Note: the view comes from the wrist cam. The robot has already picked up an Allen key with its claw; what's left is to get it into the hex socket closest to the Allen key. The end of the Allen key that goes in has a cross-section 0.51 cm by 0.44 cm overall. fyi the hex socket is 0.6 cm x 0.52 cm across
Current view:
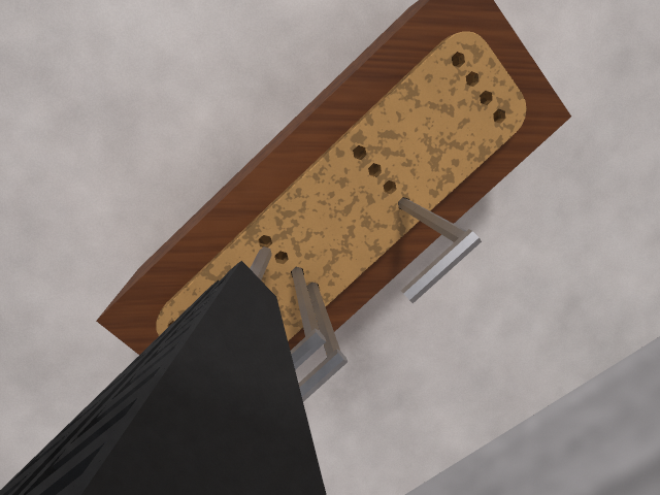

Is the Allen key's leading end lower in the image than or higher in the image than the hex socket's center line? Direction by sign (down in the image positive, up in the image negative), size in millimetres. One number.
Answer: +0.4

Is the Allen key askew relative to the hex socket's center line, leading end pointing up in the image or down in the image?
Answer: up

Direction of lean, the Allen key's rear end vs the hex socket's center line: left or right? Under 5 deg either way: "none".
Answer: left

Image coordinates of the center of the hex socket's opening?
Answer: (265, 241)

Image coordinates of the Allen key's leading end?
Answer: (265, 252)

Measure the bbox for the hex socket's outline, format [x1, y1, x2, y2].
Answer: [258, 235, 272, 248]

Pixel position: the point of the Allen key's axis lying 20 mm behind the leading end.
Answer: (256, 271)

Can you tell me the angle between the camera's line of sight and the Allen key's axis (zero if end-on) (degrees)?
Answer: 21 deg

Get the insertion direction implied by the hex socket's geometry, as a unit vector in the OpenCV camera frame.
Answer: [-0.14, -0.26, 0.95]

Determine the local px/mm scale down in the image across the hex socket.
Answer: 2.4

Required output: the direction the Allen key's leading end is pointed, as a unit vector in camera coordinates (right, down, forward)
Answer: [0.02, -0.31, 0.95]

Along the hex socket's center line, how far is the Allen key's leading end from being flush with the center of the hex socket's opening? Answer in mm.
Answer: Hard to tell when looking along the axis: about 0 to 19 mm. A look from the side would settle it.

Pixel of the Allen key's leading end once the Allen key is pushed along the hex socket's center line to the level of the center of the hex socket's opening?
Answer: (265, 242)

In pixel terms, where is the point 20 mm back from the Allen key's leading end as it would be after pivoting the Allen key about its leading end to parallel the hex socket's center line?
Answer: (266, 268)

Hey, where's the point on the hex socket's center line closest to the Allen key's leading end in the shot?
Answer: (265, 251)
